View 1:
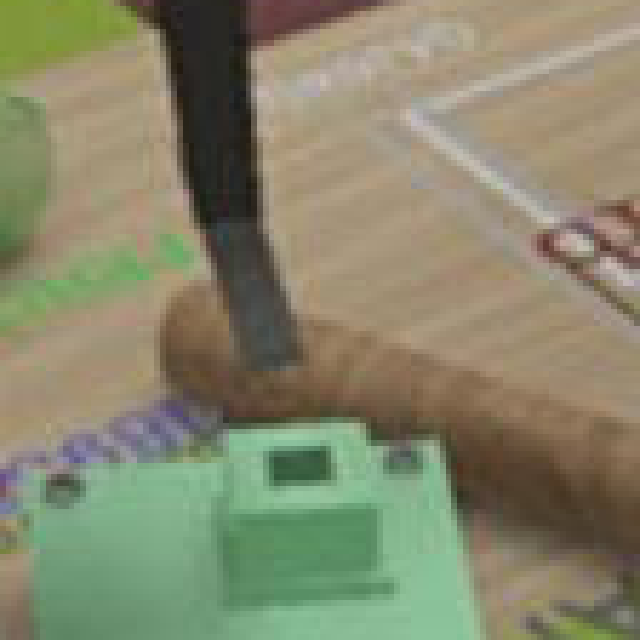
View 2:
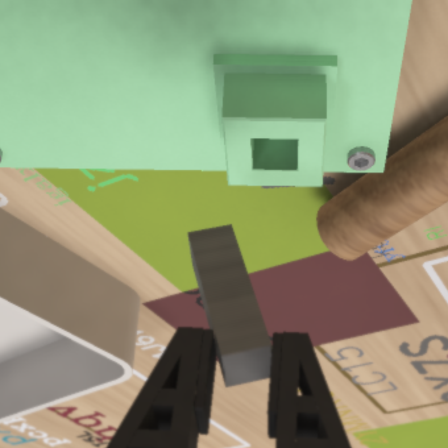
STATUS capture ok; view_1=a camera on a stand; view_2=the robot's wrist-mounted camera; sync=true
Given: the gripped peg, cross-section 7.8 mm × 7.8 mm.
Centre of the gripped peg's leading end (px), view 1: (275, 362)
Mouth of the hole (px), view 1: (299, 465)
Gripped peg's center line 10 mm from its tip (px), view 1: (251, 287)
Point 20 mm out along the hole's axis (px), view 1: (293, 335)
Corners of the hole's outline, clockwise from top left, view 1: (263, 449), (328, 444), (336, 482), (270, 487)
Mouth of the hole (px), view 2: (274, 155)
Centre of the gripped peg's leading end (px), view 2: (211, 244)
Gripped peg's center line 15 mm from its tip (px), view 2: (229, 302)
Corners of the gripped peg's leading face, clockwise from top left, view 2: (187, 231), (231, 223), (234, 256), (192, 264)
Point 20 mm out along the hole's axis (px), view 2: (272, 241)
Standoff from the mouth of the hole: 23 mm
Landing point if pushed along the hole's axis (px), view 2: (218, 142)
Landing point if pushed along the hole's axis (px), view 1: (283, 514)
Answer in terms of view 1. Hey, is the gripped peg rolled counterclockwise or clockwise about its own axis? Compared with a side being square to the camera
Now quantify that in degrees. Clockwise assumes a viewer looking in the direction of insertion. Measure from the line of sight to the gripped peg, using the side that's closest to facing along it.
Hard to tell from this view: probably between 22° clockwise and 18° counterclockwise. I'd look again from closer, or from another side.
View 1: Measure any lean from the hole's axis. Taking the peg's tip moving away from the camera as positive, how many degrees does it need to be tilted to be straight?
15°
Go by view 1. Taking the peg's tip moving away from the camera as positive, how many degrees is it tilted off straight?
-15°
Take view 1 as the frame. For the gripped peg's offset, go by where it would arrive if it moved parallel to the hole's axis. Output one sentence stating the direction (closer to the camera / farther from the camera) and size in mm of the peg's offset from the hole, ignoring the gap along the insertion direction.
The peg is 11 mm closer to the camera.
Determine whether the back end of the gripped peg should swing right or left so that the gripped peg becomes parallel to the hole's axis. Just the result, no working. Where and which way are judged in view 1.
Right
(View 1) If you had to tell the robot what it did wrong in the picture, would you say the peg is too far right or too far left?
I'd say it's too far left.
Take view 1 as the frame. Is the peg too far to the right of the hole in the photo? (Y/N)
N
